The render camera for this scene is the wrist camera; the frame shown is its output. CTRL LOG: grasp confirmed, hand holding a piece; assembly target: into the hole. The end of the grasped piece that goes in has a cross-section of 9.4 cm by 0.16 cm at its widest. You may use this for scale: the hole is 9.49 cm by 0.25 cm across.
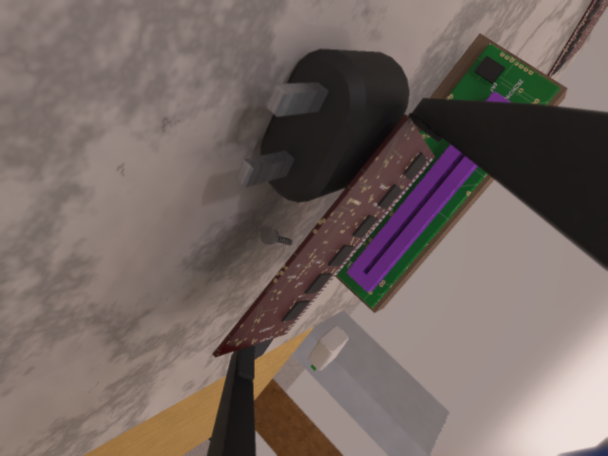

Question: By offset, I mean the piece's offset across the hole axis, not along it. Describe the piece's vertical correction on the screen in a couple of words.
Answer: Move it up

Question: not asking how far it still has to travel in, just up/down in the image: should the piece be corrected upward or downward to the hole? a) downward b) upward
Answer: b

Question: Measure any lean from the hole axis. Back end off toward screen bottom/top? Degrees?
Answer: Toward screen top, 4°

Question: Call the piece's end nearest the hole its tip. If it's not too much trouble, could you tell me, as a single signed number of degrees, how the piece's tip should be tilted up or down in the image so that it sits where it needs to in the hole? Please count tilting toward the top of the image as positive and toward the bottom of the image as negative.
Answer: +4°

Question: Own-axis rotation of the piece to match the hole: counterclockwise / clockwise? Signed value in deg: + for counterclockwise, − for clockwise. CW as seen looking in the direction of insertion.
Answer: 0

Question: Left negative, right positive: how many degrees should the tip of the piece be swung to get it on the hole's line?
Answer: 2°
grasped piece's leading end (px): [356, 248]
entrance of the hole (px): [427, 196]
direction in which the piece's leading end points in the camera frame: [0.38, 0.07, 0.92]
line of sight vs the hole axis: 11°
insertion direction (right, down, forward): [0.42, 0.01, 0.91]

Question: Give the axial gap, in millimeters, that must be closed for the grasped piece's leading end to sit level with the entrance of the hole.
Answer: Can't tell exactly from nearly end-on: about 29 to 54 mm. A look from the side would settle it.
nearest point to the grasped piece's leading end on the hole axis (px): [407, 190]
